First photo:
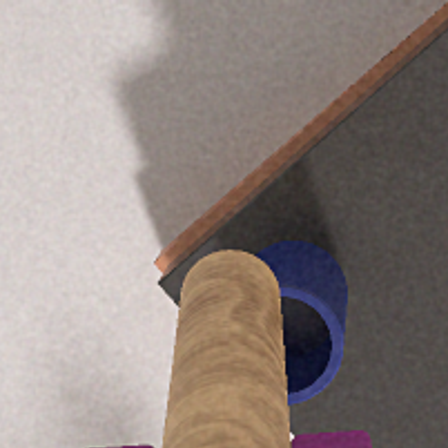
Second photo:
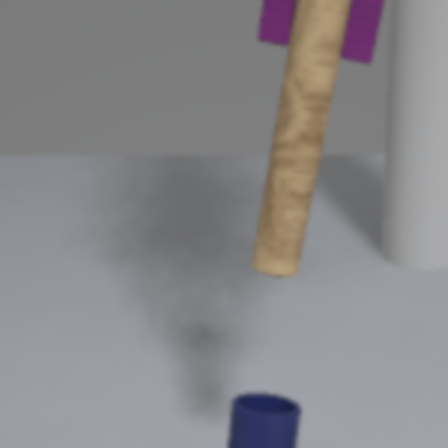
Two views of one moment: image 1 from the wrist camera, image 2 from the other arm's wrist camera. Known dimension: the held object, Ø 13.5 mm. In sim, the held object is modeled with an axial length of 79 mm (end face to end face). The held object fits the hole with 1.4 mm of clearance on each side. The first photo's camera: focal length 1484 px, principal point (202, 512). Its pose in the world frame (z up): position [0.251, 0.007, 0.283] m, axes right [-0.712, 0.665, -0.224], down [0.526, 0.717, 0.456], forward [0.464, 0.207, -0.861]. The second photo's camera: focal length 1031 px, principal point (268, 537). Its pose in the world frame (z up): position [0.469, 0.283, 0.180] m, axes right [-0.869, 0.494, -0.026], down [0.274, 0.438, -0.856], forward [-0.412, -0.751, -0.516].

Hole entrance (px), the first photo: (281, 346)
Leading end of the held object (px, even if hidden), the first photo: (230, 296)
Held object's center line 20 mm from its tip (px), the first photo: (229, 345)
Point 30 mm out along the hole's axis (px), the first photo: (268, 401)
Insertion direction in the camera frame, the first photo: [0.11, -0.37, 0.92]
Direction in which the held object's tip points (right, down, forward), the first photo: [0.03, -0.44, 0.90]
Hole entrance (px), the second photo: (266, 404)
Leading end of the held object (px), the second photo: (274, 270)
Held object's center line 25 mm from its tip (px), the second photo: (290, 180)
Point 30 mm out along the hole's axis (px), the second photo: (279, 299)
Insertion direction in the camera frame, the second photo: [-0.11, 0.89, 0.44]
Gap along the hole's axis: 33.9 mm
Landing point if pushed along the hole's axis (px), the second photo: (261, 384)
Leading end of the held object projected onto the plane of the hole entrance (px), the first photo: (250, 246)

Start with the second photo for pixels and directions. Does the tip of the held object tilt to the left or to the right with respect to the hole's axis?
Left

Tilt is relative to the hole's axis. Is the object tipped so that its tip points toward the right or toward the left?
Its tip points toward the left.

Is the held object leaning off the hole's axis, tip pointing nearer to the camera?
No

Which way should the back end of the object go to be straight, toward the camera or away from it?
Away from the camera, by 5°.

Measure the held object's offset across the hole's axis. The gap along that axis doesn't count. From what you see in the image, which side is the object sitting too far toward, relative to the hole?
The left

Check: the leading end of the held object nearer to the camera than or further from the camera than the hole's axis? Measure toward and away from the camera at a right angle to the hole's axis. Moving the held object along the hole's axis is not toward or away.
Further
